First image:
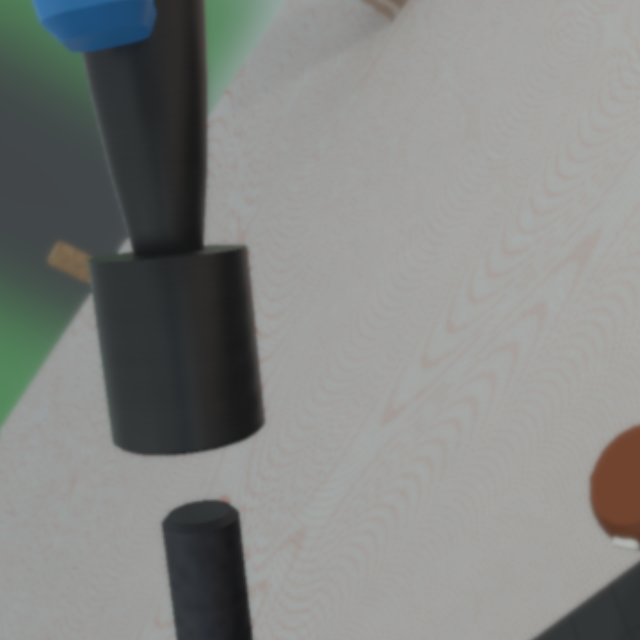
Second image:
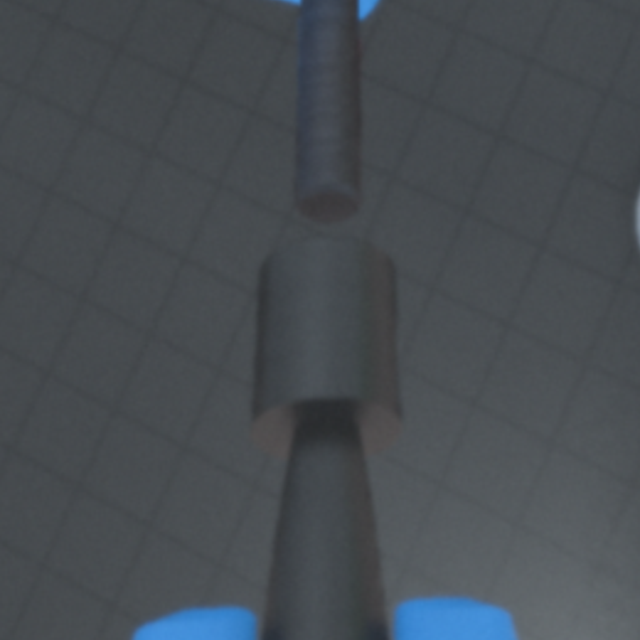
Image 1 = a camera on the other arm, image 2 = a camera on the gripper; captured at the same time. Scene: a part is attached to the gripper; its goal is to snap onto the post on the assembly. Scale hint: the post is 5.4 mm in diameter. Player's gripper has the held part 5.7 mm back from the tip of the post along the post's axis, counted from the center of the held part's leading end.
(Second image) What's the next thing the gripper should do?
It's lined up and straight, so guide it straight on.
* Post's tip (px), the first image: (199, 511)
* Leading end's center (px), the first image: (190, 433)
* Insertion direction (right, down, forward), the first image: [0.08, 0.98, 0.20]
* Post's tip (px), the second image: (328, 207)
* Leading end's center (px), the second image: (327, 271)
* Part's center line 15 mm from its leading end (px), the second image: (326, 471)
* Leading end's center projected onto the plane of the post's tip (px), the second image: (328, 207)
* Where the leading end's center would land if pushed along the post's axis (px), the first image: (199, 511)
